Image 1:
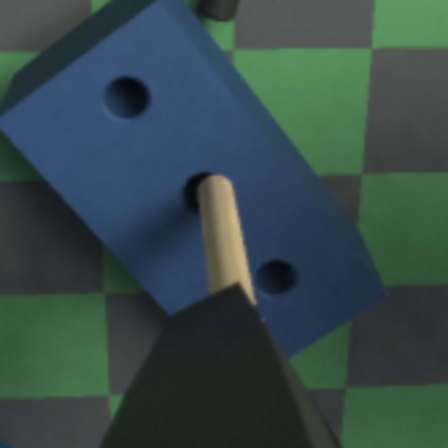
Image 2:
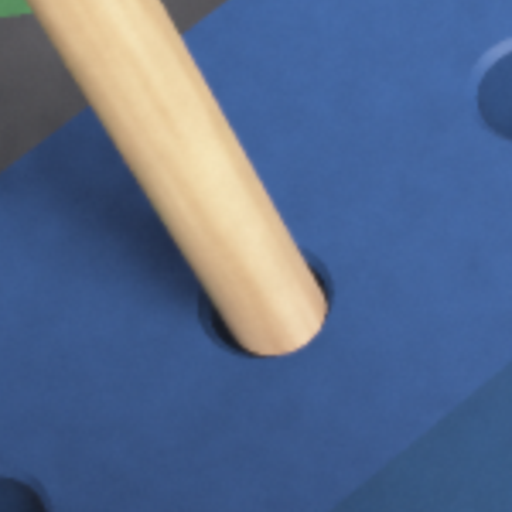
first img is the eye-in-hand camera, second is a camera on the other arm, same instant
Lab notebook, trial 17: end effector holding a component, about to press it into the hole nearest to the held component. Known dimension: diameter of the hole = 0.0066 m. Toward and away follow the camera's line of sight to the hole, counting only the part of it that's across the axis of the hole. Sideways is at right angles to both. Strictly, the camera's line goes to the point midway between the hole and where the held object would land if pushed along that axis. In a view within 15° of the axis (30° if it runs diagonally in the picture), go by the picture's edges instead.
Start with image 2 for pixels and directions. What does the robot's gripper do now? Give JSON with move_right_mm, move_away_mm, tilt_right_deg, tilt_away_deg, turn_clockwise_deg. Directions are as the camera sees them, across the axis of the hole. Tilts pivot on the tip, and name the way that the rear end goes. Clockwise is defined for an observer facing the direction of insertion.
{"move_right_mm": -0.2, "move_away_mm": 1.9, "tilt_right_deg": 1, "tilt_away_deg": 0, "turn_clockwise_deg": 0}
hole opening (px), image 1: (204, 193)
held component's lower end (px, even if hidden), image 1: (215, 188)
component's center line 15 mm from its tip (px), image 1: (222, 235)
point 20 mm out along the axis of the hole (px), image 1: (212, 257)
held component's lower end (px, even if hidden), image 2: (281, 320)
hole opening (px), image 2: (265, 299)
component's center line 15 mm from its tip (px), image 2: (189, 163)
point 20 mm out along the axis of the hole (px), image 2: (140, 79)
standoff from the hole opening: 0.02 cm
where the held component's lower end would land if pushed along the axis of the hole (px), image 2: (282, 322)
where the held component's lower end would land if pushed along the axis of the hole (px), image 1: (214, 188)
